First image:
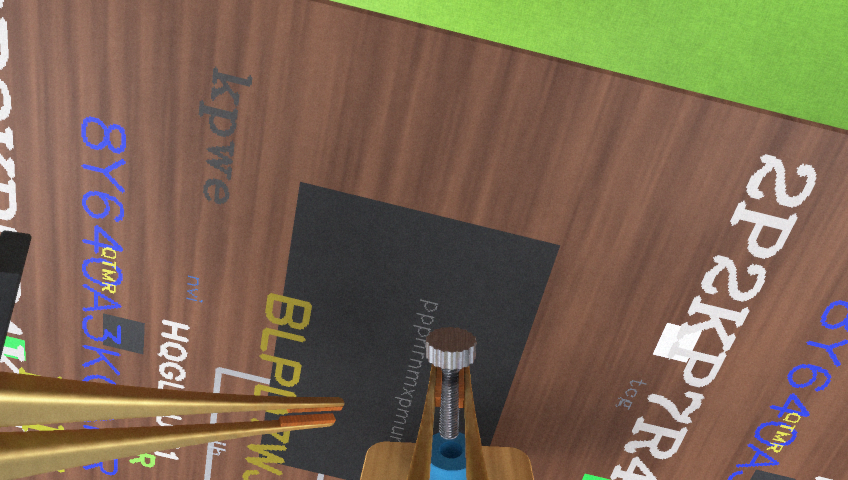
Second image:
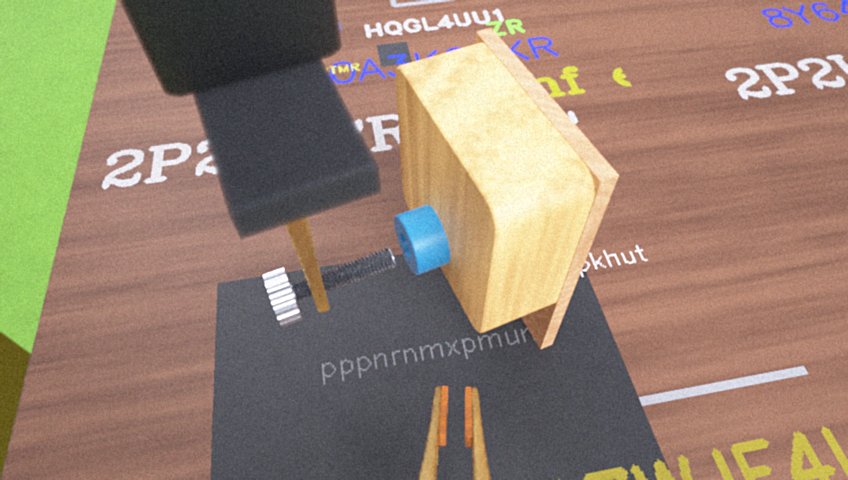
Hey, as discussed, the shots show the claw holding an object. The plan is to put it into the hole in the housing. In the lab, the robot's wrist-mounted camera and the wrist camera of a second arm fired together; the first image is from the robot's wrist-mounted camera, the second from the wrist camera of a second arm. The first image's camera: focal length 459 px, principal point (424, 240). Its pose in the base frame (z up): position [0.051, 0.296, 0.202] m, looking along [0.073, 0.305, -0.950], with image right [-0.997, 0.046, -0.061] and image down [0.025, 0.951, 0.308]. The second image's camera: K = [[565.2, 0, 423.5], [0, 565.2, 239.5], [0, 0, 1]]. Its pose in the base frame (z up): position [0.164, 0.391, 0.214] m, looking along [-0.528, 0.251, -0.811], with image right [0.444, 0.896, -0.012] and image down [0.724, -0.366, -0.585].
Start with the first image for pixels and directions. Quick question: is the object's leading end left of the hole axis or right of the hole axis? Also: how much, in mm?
Left, 1.0 mm
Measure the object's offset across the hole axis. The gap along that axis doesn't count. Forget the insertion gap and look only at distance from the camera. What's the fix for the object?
Move it toward the camera.
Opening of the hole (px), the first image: (451, 449)
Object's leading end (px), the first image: (449, 433)
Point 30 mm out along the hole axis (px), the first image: (452, 387)
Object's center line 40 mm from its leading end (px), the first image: (450, 347)
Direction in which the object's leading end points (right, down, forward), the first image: [0.00, 0.95, 0.31]
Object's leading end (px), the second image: (392, 257)
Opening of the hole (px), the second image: (405, 245)
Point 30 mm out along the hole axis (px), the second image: (325, 274)
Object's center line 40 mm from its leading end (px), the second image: (283, 296)
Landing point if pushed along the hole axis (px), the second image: (406, 251)
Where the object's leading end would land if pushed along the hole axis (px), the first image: (448, 444)
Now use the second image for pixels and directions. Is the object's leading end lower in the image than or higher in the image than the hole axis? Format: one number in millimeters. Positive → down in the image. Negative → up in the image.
2.3
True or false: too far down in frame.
True
